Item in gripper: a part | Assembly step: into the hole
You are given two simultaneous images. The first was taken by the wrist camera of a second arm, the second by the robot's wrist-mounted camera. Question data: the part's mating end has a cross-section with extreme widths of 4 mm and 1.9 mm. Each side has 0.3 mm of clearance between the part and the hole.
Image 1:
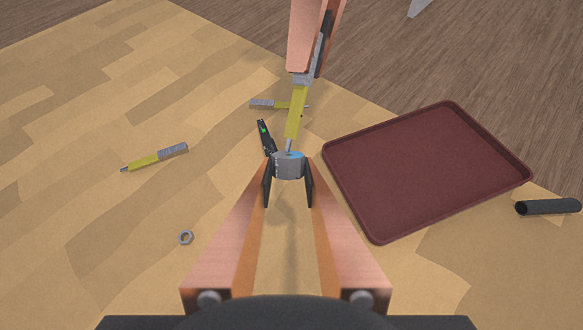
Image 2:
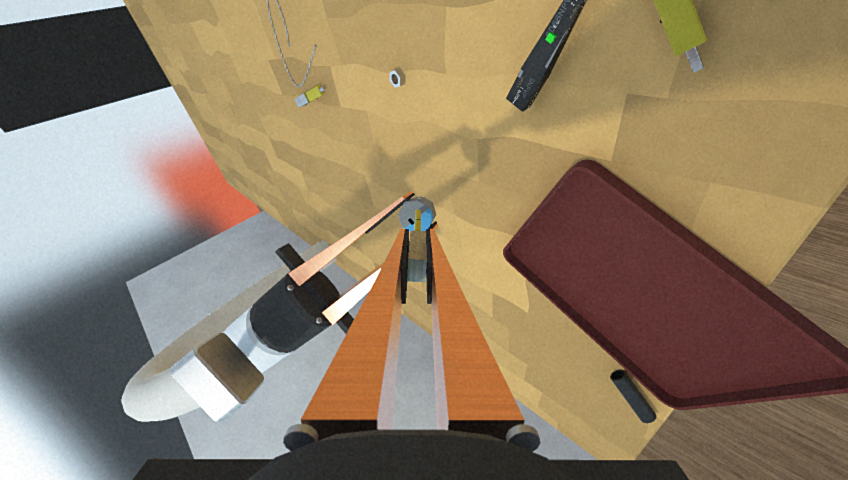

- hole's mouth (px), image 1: [289, 154]
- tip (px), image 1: [286, 151]
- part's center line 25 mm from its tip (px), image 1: [294, 117]
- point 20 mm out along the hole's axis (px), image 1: [289, 125]
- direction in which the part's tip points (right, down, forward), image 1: [-0.21, 0.95, 0.21]
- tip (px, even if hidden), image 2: [417, 213]
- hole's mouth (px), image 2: [411, 221]
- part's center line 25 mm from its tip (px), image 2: [417, 226]
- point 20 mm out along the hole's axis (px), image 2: [404, 228]
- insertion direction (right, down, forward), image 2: [0.18, -0.26, 0.95]
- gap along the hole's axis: 1 mm
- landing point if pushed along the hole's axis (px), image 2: [418, 213]
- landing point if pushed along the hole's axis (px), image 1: [286, 152]
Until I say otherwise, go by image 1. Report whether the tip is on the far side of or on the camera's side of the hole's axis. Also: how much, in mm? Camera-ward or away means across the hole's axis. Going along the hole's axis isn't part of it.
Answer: 7 mm to the far side
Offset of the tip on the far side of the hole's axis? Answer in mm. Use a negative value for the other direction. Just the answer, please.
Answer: 7
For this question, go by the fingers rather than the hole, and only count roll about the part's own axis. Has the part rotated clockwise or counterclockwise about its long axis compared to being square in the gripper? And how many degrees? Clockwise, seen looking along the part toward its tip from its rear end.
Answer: Can't tell exactly from this view: probably between 13.0° clockwise and 28.0° counterclockwise. I'd look again from closer, or from another side.
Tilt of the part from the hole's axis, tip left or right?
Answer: left
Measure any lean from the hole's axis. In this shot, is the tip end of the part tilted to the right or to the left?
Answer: It's tilted to the left.
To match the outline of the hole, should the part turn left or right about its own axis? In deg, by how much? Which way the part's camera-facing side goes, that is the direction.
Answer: Unclear from this view: somewhere between 39.0° right and 80.0° right. I'd look again from closer, or from another side.
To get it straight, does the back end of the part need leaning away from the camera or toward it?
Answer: Toward the camera
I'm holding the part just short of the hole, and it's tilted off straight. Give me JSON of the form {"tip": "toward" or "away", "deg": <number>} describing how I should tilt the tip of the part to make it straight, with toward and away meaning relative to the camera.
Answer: {"tip": "away", "deg": 3.1}
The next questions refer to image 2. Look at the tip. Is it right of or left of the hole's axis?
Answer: right
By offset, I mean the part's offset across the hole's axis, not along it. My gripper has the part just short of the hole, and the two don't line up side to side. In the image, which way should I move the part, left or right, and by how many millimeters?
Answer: Left, 5 mm
